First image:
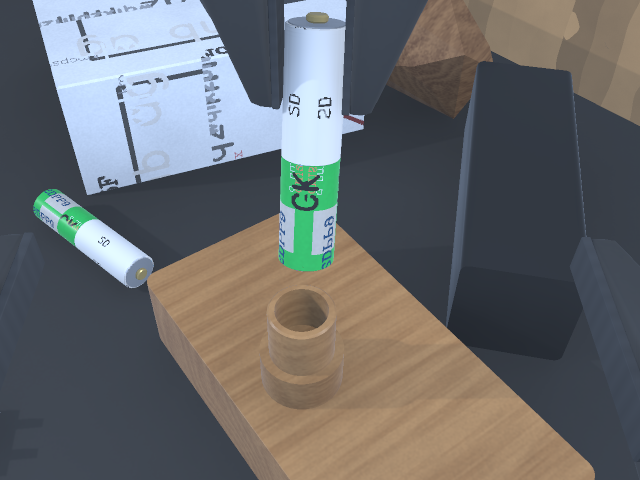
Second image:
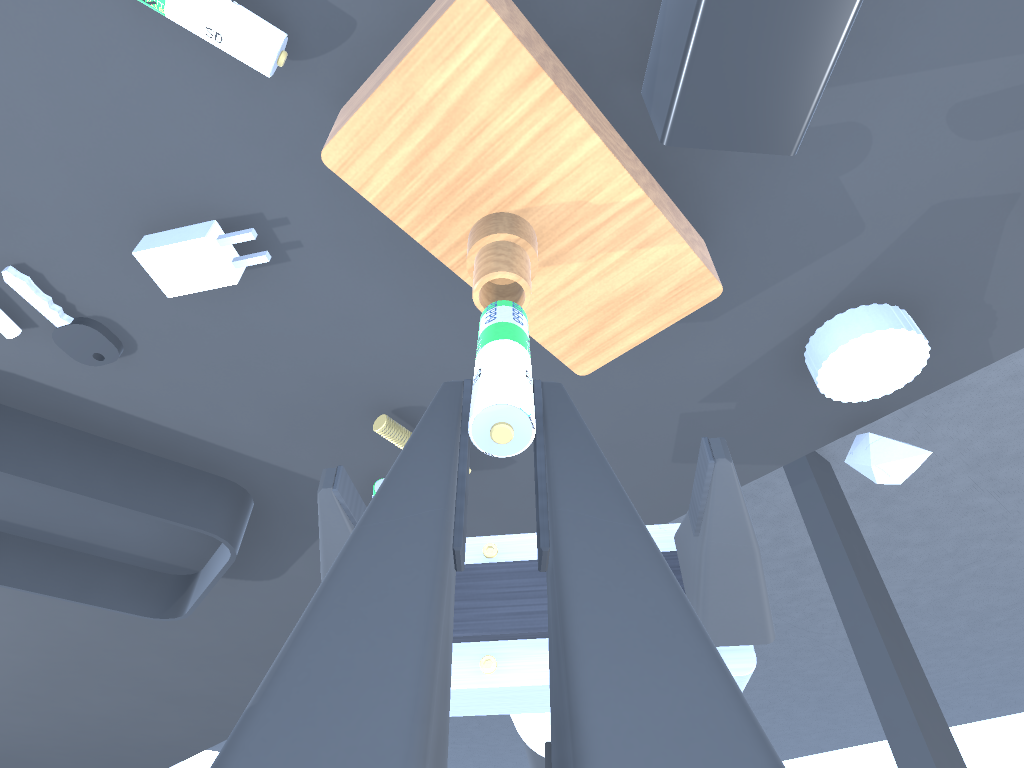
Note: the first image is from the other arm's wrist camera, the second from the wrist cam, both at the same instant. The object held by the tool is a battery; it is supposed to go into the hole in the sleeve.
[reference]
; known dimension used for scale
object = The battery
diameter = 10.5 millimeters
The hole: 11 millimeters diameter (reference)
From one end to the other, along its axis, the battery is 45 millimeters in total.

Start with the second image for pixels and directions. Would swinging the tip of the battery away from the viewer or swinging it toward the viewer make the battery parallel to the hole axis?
toward

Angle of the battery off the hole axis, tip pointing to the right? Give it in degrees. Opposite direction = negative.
0.3

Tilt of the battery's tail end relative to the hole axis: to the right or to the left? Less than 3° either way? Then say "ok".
ok

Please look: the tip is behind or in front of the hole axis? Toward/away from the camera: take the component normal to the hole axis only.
in front

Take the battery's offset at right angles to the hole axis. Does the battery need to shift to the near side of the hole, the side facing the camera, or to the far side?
far
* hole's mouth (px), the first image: (301, 309)
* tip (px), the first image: (306, 259)
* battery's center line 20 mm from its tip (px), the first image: (310, 160)
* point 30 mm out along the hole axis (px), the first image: (301, 198)
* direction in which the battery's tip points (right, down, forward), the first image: [-0.05, 0.89, 0.45]
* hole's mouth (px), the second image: (502, 297)
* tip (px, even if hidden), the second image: (503, 322)
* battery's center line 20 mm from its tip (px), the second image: (503, 362)
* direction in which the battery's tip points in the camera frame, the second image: [0.00, -0.47, 0.88]
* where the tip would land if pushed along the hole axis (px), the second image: (504, 288)
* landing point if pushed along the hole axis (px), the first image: (305, 300)

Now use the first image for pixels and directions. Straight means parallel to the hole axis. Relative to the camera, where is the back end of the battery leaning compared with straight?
Away from the camera

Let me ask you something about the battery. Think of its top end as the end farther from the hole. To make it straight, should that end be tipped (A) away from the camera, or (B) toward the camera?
B
